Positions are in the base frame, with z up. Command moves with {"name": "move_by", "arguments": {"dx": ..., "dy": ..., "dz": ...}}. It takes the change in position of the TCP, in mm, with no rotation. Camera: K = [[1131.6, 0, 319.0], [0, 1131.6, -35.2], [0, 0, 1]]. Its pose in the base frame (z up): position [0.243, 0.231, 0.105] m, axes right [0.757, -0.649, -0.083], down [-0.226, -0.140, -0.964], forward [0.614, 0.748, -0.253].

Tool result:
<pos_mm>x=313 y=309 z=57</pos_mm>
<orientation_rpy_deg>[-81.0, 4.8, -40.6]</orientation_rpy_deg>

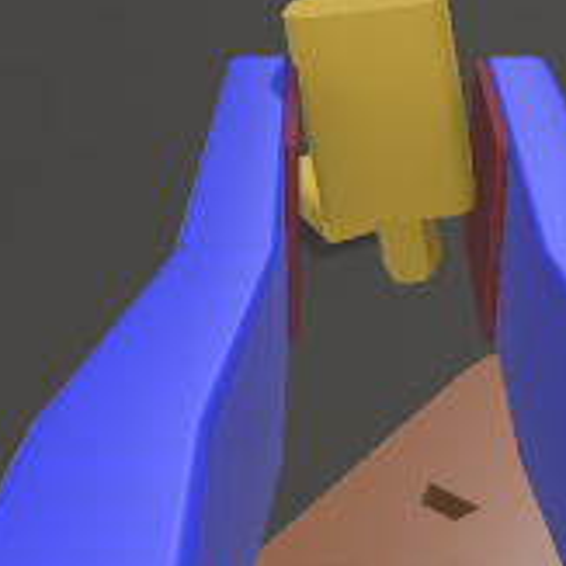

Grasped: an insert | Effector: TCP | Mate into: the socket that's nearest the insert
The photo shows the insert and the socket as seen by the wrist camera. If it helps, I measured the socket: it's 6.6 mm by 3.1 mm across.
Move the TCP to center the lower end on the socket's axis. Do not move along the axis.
{"name": "move_by", "arguments": {"dx": -1, "dy": -3, "dz": 0}}
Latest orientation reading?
[-81.0, 4.8, -40.6]
